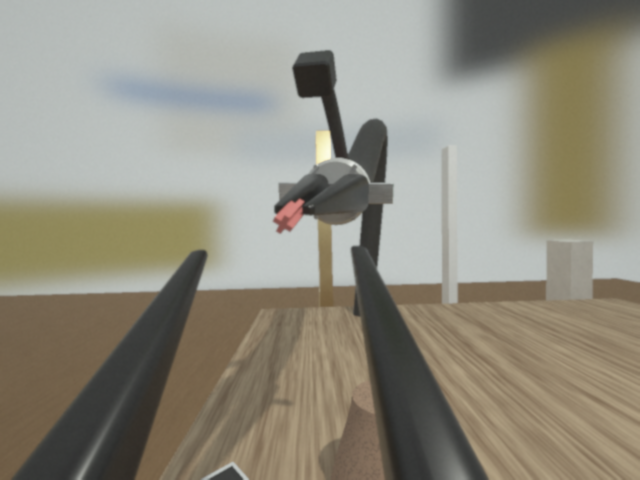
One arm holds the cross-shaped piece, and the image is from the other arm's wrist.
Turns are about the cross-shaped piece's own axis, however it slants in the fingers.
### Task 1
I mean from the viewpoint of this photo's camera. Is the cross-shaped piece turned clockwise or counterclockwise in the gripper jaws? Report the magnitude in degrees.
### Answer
Clockwise, 31°
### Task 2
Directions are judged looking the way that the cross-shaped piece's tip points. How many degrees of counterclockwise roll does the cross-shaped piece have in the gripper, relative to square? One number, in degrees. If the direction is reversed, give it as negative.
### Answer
+31
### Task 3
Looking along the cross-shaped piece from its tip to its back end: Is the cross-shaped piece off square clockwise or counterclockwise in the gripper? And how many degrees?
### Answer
Clockwise, 31°
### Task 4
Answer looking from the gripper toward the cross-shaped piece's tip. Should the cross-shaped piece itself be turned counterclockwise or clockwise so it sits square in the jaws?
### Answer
Clockwise
